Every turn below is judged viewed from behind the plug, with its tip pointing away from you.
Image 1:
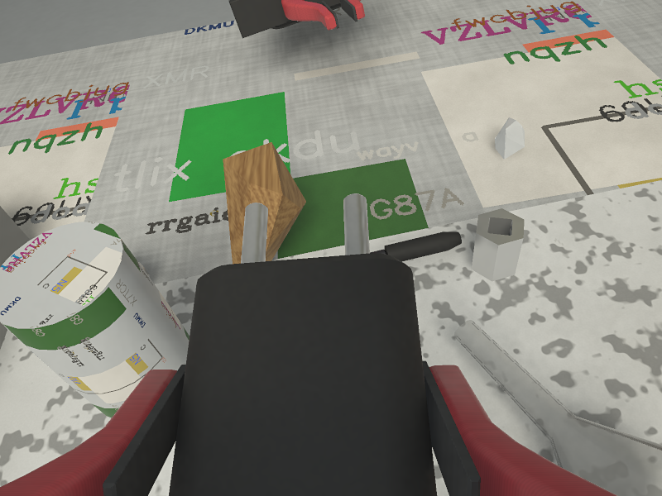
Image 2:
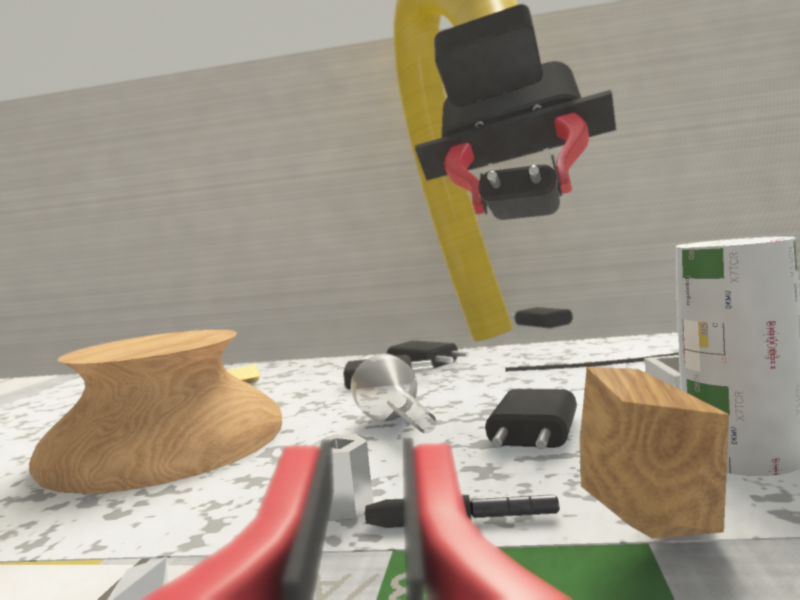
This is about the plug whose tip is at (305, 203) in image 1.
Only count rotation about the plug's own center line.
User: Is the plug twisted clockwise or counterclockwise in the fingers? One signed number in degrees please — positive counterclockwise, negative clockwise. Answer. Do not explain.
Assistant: 7.7
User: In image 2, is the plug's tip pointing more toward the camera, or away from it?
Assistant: toward
